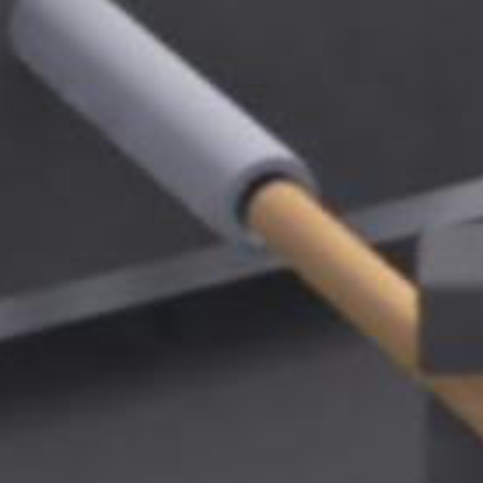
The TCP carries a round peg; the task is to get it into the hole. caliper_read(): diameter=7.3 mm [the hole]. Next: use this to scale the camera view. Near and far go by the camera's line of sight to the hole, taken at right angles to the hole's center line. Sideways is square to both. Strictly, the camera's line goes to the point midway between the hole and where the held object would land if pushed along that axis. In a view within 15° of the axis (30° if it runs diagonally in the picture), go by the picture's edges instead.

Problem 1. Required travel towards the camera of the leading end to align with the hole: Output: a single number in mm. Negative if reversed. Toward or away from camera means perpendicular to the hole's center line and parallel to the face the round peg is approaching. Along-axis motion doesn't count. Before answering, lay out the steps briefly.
Leading end at (274, 210), hole at (269, 206)
Gap along the axis ≈ 1.8 mm
Pushed straight in, it lands at (266, 203)
Its miss has a component of 4.7 px towards the camera
Scale that way ≈ 8.57 px/mm
Offset = 4.7 / 8.57 = 0.5 mm
Final answer: -0.5

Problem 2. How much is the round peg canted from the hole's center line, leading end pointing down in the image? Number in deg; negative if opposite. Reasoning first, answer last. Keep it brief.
Leading end at (274, 210)
30 mm back along its center line: (415, 334)
If it were straight, that would be at (417, 333)
The difference has a component of 1.7 px down in the image
At about 10.7 px/mm, that's 1.7 / 10.7 = 0.2 mm
Its rear end leans asin(0.2 / 30) = 0° that way
Final answer: 0

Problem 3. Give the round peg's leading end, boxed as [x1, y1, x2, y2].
[250, 186, 298, 234]

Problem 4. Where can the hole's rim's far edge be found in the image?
(293, 226)

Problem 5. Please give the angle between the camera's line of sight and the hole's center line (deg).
35

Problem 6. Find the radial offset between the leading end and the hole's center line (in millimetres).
0.5
